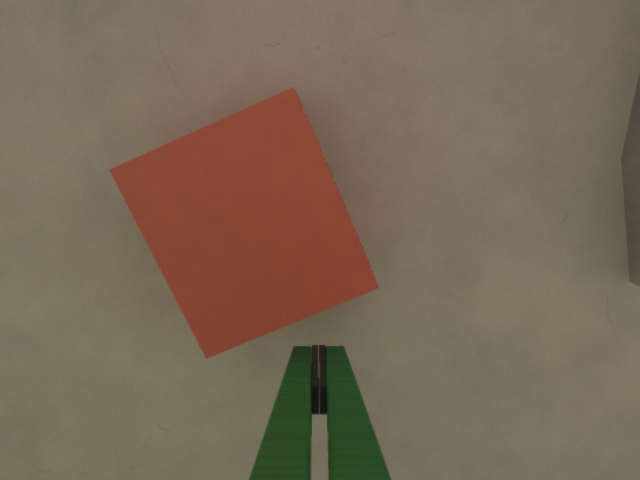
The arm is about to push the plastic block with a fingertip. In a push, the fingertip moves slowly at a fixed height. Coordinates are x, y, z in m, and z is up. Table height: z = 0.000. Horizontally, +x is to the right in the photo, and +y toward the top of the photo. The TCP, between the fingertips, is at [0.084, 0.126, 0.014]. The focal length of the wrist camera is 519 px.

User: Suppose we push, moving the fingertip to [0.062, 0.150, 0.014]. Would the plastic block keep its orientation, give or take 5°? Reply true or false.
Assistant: false

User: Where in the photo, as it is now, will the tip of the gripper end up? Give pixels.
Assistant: [248, 287]
